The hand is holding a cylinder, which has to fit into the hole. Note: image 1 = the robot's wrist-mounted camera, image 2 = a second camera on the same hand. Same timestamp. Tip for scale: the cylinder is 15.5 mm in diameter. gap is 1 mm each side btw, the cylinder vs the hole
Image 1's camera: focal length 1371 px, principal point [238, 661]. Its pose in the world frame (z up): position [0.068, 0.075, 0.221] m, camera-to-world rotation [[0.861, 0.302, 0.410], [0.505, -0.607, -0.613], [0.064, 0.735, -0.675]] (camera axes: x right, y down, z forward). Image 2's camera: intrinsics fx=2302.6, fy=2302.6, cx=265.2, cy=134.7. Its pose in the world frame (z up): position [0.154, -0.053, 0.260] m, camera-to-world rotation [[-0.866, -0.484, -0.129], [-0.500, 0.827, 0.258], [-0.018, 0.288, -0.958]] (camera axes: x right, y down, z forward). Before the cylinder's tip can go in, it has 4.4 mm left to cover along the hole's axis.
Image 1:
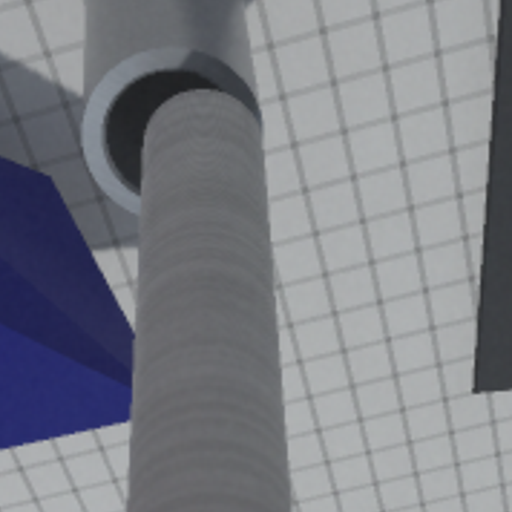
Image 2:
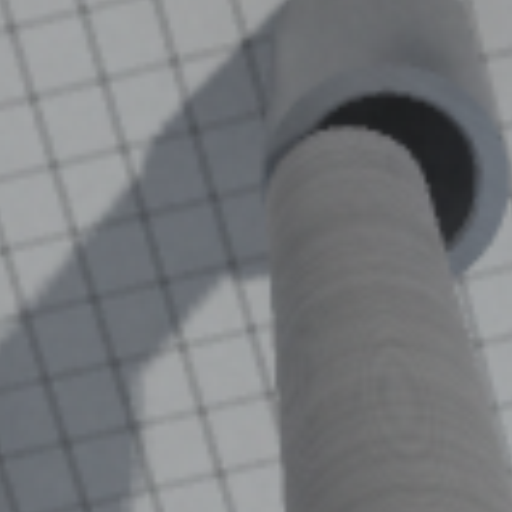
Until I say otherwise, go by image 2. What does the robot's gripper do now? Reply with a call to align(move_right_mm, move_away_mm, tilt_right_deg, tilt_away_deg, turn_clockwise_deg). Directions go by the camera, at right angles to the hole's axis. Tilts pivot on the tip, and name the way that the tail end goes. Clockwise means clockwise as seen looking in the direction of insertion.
align(3.8, -0.4, -2, 0, 0)
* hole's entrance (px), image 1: [173, 138]
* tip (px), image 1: [203, 148]
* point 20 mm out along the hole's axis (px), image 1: [178, 217]
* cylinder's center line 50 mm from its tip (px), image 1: [207, 381]
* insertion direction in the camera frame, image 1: [-0.06, -0.73, 0.68]
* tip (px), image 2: [347, 205]
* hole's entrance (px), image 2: [385, 183]
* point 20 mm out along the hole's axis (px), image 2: [393, 253]
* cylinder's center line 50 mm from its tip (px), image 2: [383, 420]
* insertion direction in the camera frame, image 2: [0.02, -0.29, 0.96]
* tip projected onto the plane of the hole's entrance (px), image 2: [346, 190]
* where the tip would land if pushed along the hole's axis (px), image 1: [201, 132]

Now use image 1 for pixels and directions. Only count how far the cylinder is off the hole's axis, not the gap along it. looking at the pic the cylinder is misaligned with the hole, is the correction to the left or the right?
to the left
